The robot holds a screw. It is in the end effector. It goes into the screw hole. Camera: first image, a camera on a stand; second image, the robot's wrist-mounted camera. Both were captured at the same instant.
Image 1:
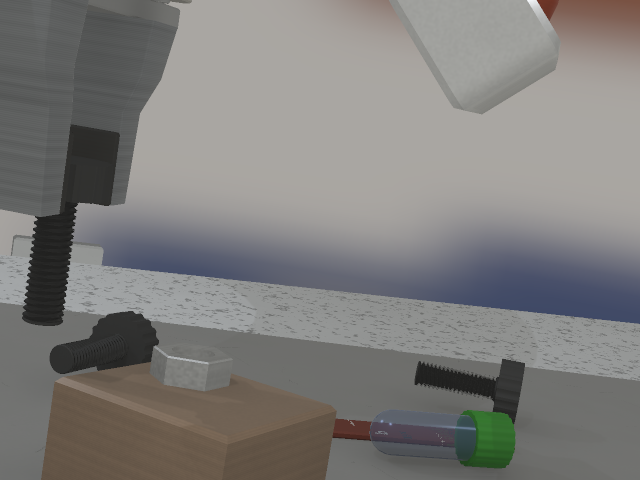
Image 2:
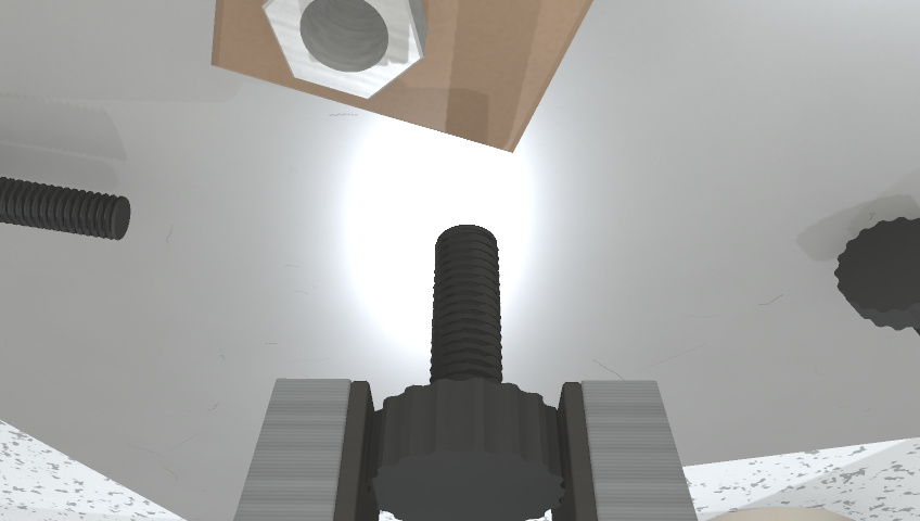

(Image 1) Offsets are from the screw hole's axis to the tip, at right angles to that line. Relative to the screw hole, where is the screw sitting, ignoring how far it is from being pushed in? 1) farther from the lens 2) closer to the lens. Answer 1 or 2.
2
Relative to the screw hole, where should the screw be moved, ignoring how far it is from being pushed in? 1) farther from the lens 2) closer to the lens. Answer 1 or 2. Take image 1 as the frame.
1
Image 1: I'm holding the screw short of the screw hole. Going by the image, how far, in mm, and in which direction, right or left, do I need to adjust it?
37.4 mm, right
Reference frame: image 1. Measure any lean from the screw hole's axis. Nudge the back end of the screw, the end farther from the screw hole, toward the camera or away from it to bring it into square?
Away from it
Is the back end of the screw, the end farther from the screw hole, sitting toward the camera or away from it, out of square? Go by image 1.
Toward the camera
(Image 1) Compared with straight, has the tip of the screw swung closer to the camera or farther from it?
farther
